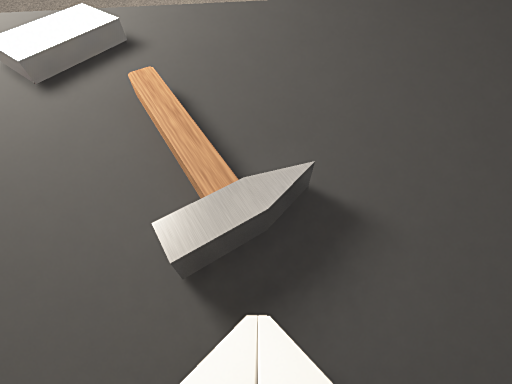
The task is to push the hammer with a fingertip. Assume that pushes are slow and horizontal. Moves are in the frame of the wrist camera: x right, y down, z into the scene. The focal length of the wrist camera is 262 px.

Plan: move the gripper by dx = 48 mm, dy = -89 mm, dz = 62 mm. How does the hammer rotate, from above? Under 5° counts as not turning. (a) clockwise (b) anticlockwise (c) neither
c

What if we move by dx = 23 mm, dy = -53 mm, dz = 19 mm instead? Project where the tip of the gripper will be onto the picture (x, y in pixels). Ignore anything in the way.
(302, 196)

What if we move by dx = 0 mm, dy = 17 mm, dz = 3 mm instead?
(257, 354)
